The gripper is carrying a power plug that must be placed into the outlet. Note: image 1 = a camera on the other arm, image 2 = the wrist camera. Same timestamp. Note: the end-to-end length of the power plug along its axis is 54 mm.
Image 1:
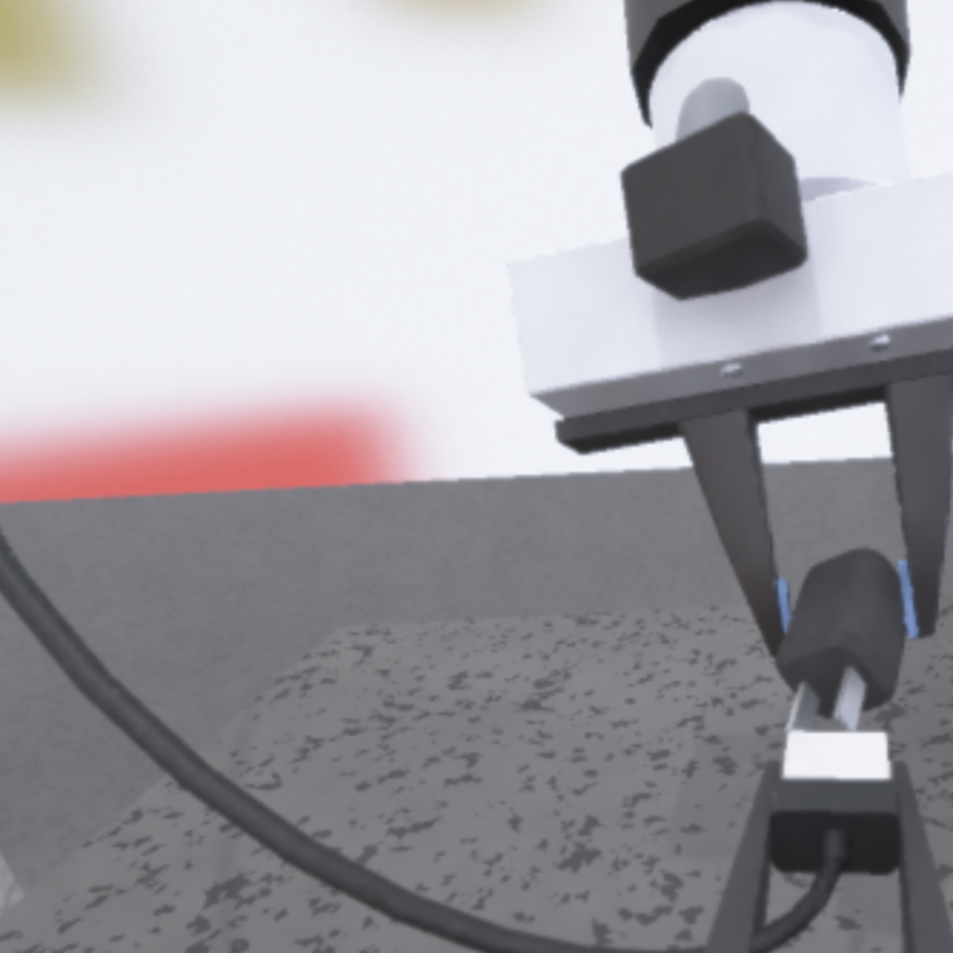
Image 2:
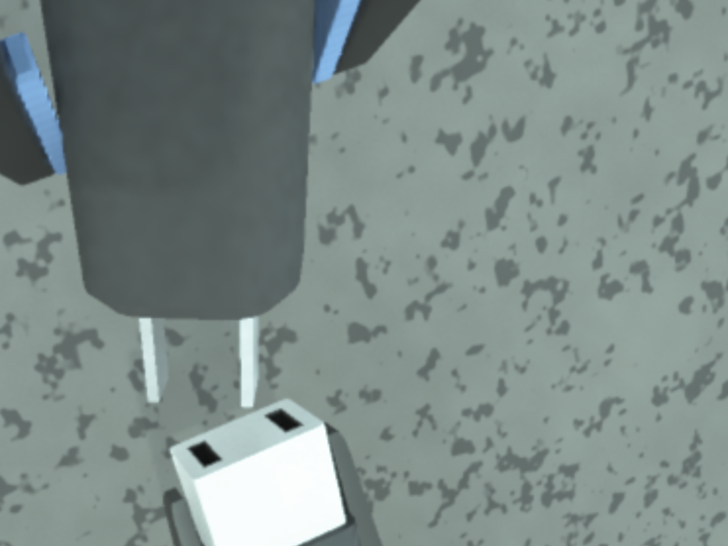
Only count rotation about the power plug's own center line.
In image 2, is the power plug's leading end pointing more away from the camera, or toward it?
away

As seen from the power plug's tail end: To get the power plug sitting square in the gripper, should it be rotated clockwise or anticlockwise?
anticlockwise
